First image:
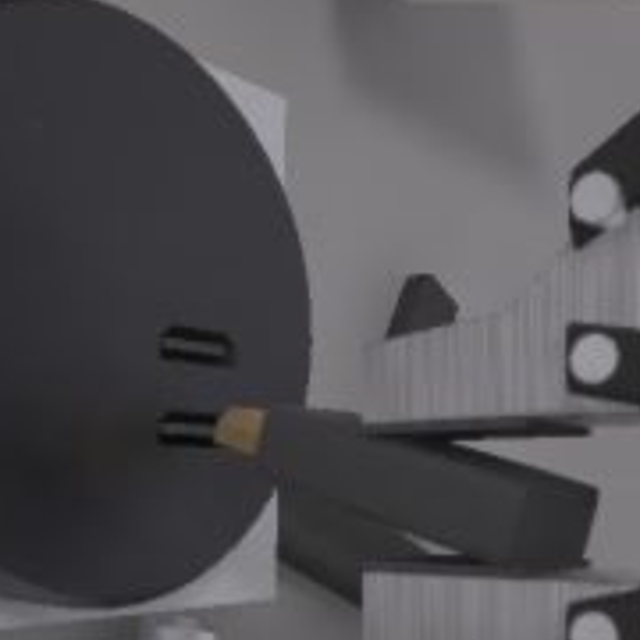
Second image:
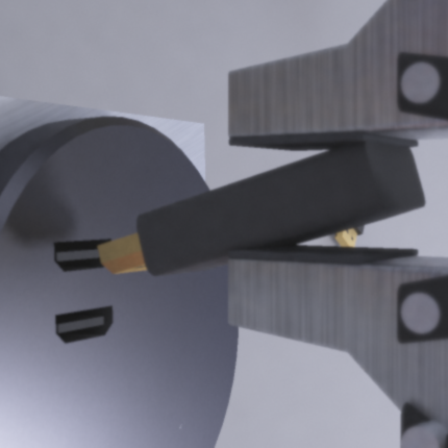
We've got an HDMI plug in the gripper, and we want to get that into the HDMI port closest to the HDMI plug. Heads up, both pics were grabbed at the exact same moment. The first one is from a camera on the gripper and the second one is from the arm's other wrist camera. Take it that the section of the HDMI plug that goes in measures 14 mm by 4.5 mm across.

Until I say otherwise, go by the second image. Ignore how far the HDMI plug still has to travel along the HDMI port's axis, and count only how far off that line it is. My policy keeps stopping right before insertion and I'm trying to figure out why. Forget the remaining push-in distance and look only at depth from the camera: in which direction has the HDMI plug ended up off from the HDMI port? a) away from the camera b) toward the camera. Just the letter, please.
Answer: b
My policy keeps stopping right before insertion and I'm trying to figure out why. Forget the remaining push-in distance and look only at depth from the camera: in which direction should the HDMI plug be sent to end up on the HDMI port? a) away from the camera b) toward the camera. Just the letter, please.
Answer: a
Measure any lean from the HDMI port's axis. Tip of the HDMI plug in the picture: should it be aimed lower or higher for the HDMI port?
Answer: higher
